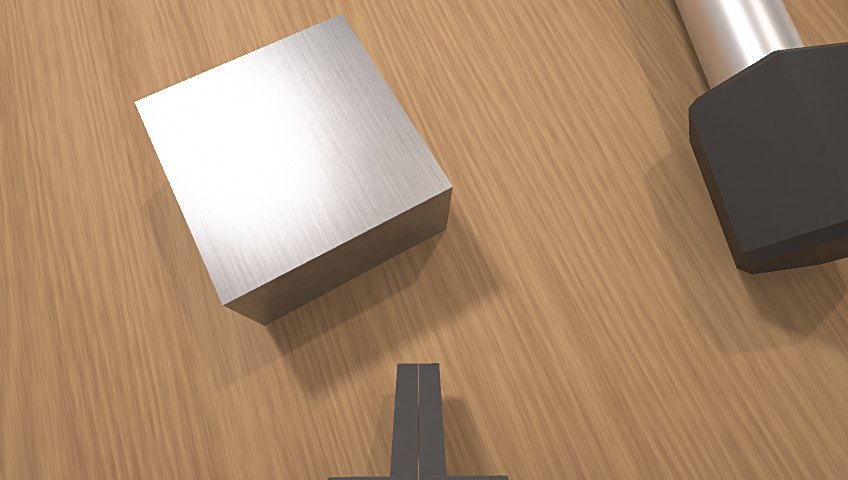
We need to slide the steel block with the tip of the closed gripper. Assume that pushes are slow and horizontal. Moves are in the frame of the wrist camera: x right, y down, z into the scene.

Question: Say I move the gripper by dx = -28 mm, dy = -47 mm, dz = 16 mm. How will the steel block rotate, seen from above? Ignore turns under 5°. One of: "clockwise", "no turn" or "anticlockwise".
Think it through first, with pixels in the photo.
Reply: The push goes from (418, 384) to (323, 207).
In the photo, it goes mostly up.
The center of mass is at (303, 170). Projected to the push's height, it's at (309, 182).
The push's line passes through the center of mass.
Pushing up, through the center of mass, slides it with almost no turn.
Answer: no turn

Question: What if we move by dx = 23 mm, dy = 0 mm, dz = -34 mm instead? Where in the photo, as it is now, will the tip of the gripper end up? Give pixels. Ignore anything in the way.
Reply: (538, 438)

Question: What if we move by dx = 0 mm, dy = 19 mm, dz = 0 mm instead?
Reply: (418, 458)
